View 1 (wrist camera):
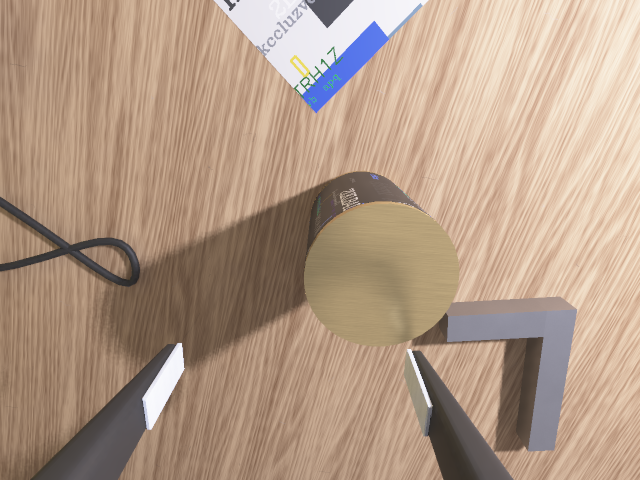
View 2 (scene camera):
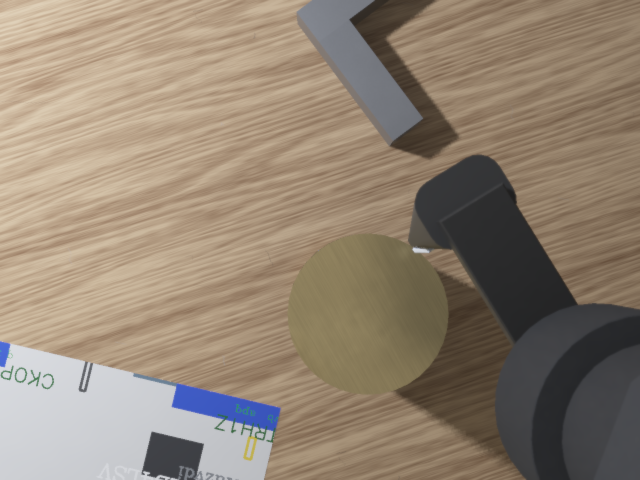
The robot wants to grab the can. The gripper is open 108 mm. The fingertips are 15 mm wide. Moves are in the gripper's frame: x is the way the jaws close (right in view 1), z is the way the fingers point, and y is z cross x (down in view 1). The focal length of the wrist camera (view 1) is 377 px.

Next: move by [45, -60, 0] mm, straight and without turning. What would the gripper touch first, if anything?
Nothing

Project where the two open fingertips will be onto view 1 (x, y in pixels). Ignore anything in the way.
[275, 241] and [520, 248]

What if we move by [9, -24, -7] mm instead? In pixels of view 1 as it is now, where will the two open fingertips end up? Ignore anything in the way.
[192, 319] and [432, 326]
